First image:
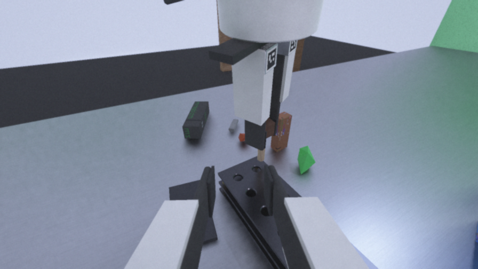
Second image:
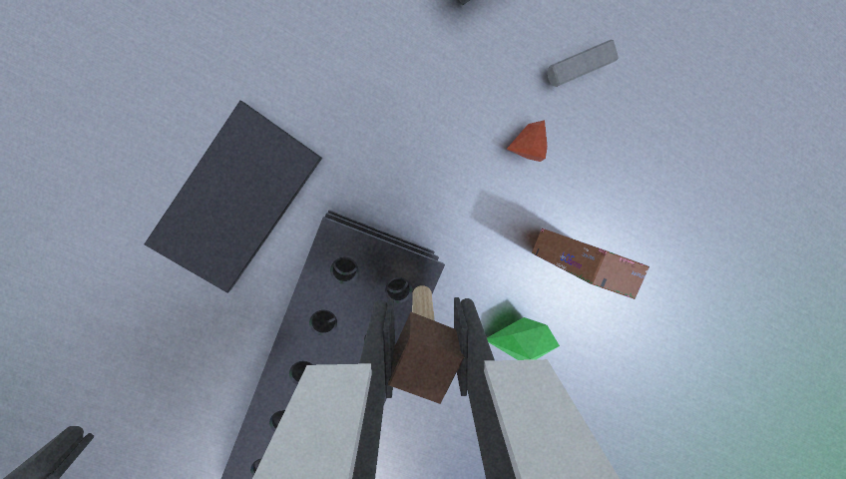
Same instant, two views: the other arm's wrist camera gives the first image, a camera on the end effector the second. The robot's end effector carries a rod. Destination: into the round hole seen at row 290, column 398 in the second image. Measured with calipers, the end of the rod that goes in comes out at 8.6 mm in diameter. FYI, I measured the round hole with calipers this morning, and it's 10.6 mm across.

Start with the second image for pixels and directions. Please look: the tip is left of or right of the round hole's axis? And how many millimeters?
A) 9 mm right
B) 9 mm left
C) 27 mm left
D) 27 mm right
A
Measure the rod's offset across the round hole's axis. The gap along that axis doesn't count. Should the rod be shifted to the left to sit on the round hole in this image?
Yes
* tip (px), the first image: (260, 158)
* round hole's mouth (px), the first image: (256, 168)
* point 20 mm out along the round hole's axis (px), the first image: (257, 156)
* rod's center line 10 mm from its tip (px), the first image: (261, 153)
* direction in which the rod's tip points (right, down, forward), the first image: [0.03, 0.74, 0.67]
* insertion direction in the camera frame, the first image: [0.01, 0.82, 0.57]
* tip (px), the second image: (422, 294)
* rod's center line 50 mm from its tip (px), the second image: (424, 355)
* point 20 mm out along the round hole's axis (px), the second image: (402, 305)
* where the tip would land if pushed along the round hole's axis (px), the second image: (419, 288)
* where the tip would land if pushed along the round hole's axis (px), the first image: (260, 164)
